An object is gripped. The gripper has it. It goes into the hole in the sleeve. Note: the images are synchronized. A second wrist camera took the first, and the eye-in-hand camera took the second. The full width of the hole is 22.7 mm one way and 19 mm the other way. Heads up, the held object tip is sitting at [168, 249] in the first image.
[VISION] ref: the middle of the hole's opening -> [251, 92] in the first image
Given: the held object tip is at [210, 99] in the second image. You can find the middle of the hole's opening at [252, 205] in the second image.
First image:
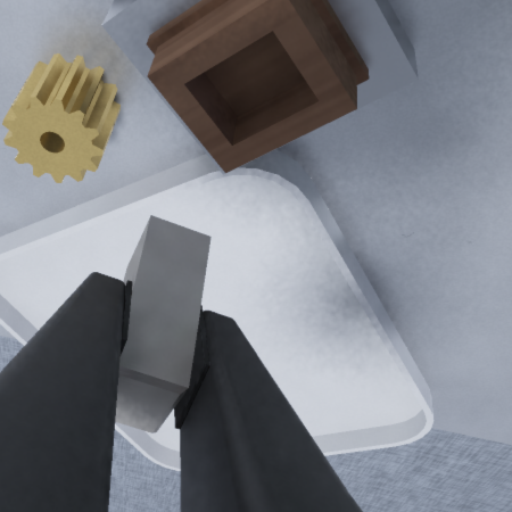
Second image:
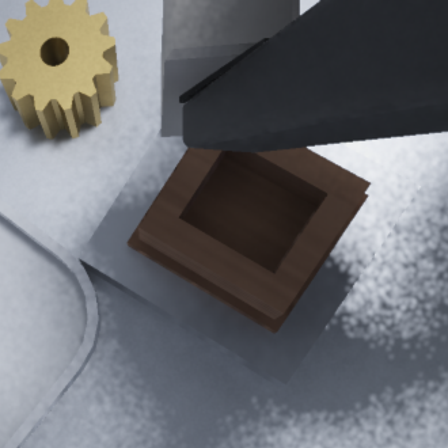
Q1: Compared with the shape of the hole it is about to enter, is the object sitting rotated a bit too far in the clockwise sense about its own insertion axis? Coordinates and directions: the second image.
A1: No

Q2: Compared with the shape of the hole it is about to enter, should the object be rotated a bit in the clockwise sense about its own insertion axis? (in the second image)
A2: Yes

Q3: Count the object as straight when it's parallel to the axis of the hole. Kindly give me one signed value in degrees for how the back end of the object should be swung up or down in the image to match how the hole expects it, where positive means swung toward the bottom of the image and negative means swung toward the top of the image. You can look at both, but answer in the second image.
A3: -2°

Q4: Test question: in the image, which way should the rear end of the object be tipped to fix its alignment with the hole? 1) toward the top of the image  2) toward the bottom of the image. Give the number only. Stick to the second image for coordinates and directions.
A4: 1

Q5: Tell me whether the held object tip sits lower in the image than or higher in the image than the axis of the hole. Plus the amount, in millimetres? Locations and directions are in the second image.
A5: Higher, 7.6 mm
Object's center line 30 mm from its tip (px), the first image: [141, 381]
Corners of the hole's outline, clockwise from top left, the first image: [184, 84], [272, 30], [319, 101], [232, 145]
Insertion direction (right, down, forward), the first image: [0.18, -0.73, 0.66]
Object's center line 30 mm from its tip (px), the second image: [228, 18]
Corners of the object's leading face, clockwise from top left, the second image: [166, 71], [254, 64], [254, 127], [166, 132]
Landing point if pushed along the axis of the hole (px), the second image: [195, 172]
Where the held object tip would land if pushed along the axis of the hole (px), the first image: [200, 119]

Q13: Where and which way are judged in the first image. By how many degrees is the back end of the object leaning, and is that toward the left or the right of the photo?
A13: 2°, toward the right.

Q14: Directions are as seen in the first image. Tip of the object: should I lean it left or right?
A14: Right.
